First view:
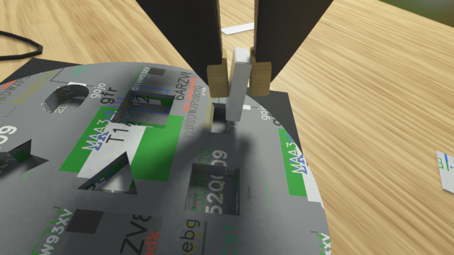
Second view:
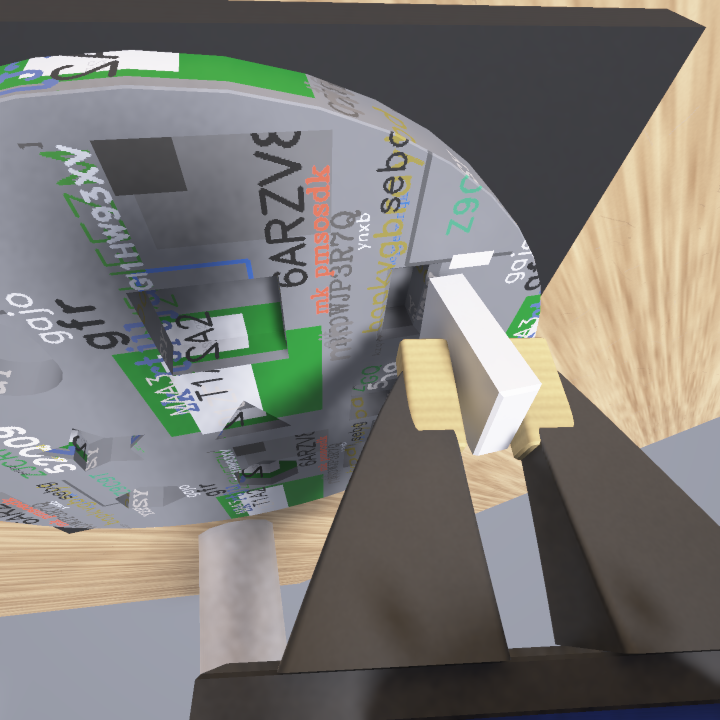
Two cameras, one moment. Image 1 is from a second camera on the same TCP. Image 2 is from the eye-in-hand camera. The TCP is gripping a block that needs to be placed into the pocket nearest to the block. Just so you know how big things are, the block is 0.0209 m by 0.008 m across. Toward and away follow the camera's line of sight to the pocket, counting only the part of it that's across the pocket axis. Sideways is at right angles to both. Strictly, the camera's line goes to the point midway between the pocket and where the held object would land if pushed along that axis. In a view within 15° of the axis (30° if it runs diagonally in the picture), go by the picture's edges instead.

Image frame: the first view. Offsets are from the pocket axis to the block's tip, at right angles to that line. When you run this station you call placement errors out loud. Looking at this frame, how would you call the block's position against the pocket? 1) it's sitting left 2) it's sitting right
2
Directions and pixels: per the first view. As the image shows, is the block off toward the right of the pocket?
Yes
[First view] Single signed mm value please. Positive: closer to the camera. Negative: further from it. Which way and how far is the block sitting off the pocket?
-2.4
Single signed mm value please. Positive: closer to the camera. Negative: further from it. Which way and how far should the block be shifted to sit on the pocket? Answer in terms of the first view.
2.4
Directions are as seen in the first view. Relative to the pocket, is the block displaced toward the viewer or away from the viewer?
Away from the viewer
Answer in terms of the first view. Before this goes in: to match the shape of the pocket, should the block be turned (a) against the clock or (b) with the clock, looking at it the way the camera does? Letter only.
b
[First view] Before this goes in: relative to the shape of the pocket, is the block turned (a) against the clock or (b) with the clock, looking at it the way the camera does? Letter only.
a
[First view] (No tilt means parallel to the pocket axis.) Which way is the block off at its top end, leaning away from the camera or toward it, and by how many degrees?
Away from the camera, 8°
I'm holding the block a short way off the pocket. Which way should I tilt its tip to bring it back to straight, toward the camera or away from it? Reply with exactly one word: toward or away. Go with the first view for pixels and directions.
away
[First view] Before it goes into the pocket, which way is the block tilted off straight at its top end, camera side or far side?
Far side
